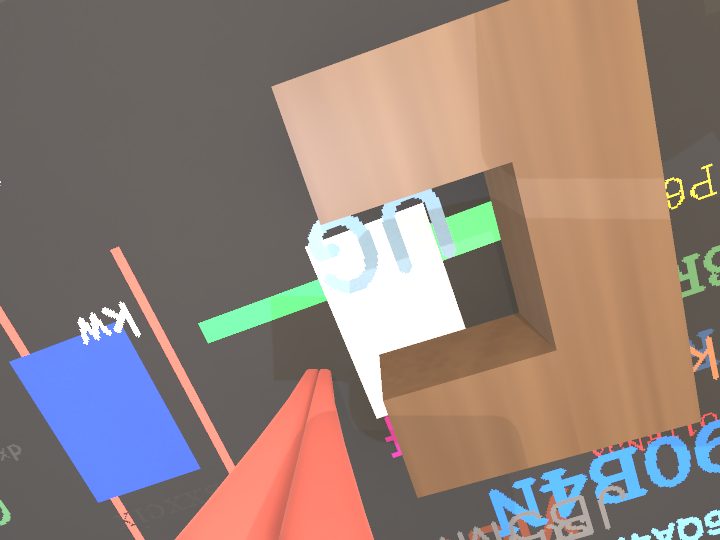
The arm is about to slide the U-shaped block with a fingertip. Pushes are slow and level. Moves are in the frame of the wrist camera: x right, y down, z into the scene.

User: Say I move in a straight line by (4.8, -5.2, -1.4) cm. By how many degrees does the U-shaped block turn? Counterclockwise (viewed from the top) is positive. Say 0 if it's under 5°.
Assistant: -15
